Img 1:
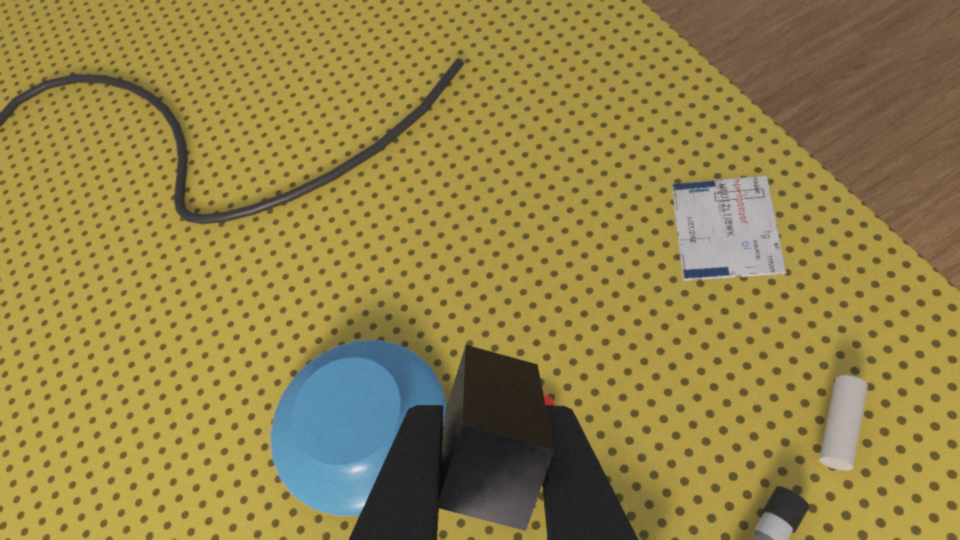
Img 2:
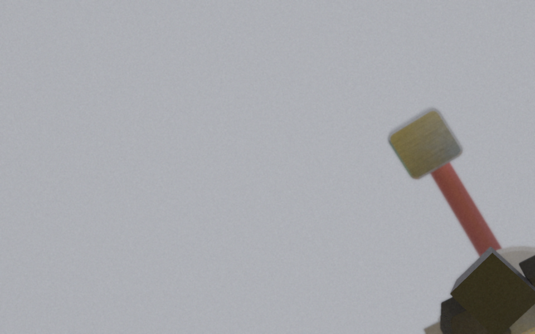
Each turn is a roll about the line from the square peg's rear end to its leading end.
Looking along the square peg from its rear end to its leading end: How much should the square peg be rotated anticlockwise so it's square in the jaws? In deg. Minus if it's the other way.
16

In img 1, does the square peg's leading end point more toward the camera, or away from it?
away

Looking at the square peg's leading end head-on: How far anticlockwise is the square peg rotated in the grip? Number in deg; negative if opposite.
16
